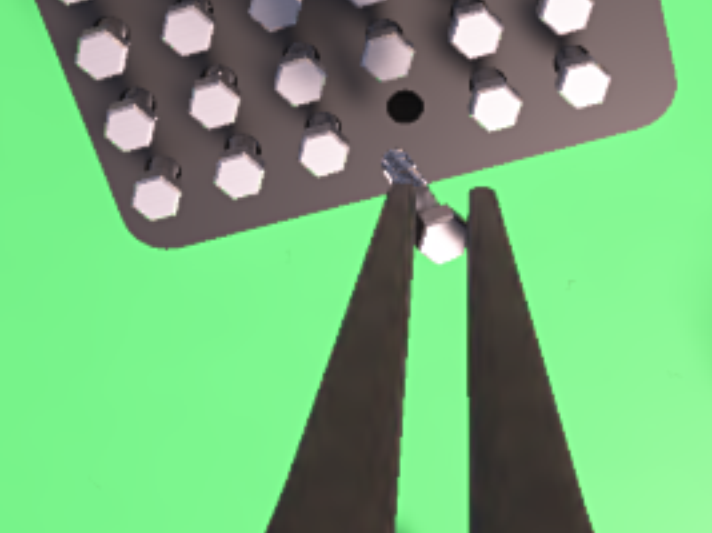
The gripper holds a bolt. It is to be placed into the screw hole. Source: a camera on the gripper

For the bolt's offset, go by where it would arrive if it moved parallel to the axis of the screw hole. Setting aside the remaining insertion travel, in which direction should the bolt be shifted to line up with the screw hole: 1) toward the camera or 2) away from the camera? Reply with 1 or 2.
1
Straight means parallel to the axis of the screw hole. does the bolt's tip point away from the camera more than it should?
no
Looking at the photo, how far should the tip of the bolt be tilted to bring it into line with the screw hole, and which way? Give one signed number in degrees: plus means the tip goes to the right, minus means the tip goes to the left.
14°
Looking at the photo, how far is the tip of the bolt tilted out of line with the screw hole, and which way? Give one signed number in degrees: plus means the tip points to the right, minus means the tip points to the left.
-14°
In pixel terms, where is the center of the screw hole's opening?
(405, 107)
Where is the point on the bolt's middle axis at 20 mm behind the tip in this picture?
(444, 238)
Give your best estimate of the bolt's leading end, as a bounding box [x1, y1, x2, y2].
[380, 147, 408, 173]
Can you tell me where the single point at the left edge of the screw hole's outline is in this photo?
(386, 109)
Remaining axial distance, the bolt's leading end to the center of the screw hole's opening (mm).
7 mm
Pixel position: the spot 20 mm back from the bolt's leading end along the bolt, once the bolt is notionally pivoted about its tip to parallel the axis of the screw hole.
(404, 236)
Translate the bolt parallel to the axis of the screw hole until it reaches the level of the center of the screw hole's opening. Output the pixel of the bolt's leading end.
(391, 138)
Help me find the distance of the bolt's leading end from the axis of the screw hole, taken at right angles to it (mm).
5 mm
